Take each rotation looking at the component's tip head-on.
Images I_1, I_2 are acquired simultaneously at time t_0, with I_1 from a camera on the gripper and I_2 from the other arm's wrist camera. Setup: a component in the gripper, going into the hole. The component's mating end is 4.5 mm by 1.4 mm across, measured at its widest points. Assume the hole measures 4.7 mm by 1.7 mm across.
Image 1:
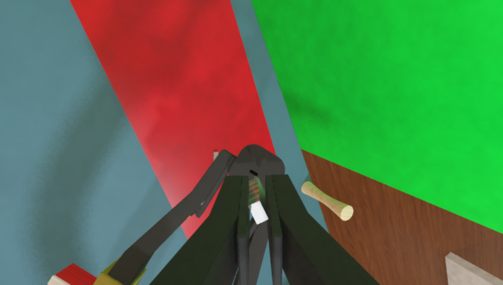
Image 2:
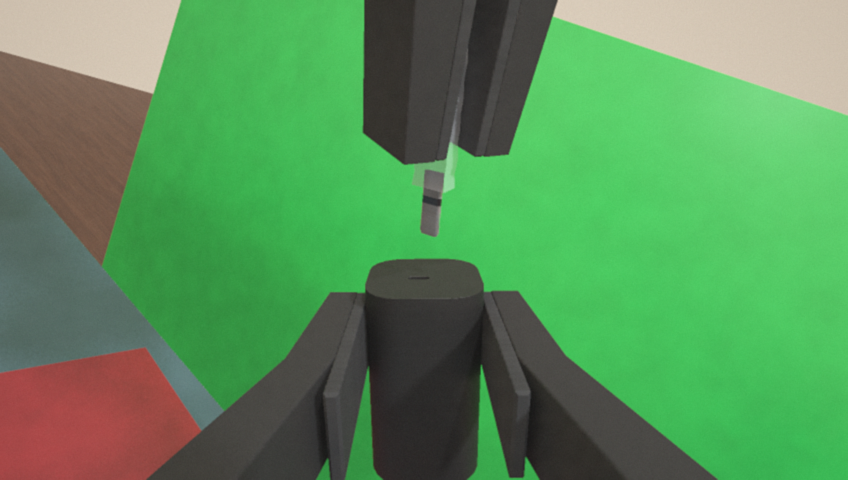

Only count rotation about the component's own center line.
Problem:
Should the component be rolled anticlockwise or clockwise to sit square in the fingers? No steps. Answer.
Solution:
Anticlockwise
